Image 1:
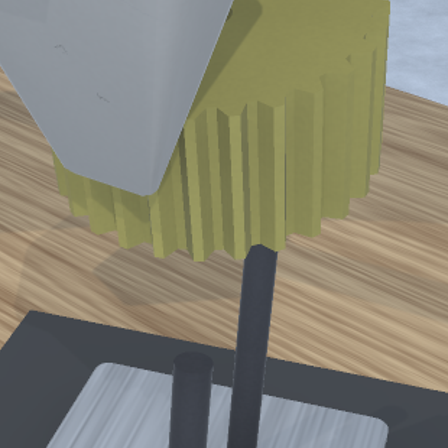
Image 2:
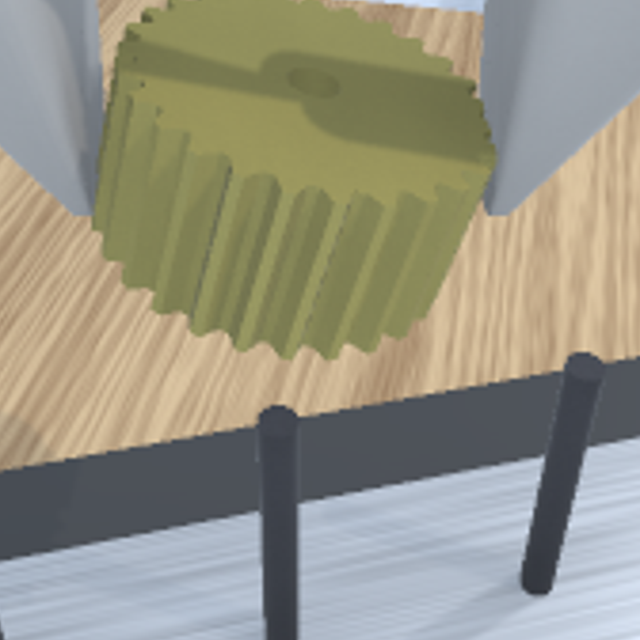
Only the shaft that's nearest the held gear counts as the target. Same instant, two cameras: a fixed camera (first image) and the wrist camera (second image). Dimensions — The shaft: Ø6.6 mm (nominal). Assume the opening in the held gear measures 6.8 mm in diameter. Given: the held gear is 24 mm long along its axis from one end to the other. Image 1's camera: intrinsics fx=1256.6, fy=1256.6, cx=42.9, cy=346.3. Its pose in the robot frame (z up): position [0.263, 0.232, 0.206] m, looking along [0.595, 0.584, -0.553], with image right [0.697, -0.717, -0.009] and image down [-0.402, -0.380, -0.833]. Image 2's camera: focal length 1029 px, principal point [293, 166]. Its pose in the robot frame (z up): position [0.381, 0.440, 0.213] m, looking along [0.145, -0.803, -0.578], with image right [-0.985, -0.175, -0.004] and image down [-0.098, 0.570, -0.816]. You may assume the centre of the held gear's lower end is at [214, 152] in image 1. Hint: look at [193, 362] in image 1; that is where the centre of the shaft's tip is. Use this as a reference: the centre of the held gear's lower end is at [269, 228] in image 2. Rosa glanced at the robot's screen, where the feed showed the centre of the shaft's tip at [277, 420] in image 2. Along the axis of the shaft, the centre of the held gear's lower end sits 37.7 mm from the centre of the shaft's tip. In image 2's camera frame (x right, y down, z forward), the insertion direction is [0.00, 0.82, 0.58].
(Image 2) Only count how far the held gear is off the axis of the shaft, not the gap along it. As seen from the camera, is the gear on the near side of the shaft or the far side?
far
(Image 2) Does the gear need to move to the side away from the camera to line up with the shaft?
No
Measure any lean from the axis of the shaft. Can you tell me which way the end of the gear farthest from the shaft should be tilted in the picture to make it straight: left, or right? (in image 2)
Left
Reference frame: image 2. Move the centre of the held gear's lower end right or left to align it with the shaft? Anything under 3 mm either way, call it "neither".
neither
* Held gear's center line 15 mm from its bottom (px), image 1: [210, 67]
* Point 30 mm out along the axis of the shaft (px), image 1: [204, 199]
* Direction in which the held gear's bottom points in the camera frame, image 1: [0.14, 0.69, 0.71]
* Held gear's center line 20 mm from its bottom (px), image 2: [306, 106]
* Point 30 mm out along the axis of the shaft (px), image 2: [275, 275]
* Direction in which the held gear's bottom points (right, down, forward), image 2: [-0.24, 0.80, 0.56]
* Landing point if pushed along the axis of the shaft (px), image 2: [274, 416]
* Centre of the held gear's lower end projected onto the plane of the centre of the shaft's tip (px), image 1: [199, 362]
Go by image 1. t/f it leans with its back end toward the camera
true
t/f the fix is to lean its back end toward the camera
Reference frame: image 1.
false
